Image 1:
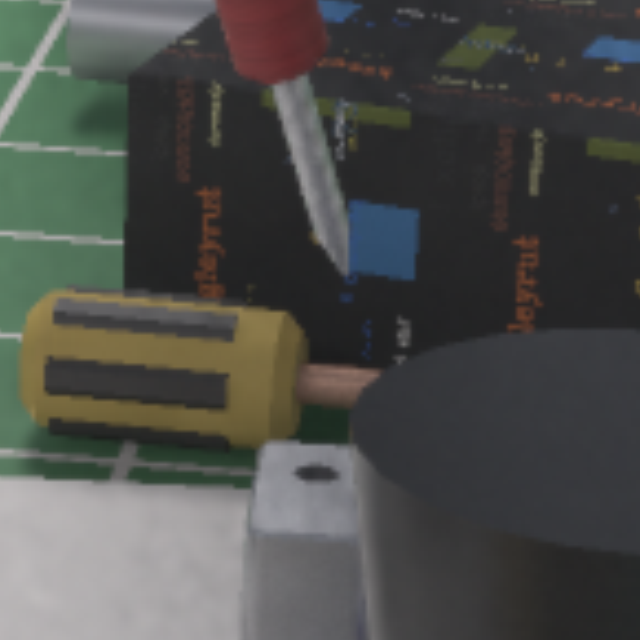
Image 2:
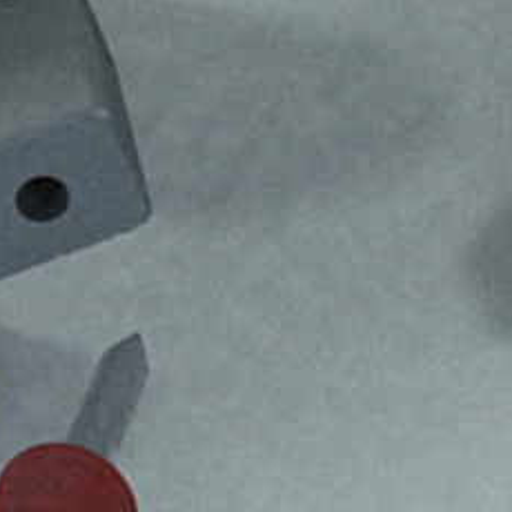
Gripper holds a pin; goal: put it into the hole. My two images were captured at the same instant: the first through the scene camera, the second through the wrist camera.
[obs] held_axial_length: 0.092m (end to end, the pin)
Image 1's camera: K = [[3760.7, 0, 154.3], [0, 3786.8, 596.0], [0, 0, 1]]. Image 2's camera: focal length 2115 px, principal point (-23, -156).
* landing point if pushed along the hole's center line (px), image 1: (335, 455)
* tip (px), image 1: (345, 274)
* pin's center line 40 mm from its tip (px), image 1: (272, 21)
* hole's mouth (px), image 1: (316, 473)
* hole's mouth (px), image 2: (42, 199)
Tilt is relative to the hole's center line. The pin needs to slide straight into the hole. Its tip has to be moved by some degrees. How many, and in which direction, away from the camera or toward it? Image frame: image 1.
13 degrees, toward the camera.
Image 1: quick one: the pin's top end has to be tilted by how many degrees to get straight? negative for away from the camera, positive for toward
-13°
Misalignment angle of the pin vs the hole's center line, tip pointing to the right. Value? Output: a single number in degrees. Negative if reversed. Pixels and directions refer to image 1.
16
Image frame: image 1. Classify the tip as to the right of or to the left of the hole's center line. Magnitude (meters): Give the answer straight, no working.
right, 0.0025 m
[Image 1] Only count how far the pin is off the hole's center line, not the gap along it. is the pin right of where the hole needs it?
yes
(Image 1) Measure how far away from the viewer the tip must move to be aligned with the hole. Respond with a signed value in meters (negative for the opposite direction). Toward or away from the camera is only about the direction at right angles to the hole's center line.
-0.0068
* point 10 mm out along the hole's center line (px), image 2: (51, 248)
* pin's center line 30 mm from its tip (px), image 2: (77, 479)
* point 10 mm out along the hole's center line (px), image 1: (320, 406)
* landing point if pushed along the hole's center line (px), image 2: (105, 193)
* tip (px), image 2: (137, 334)
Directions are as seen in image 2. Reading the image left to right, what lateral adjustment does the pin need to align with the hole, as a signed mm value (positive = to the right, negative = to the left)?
-7.2 mm
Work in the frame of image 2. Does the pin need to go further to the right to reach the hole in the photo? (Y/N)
N
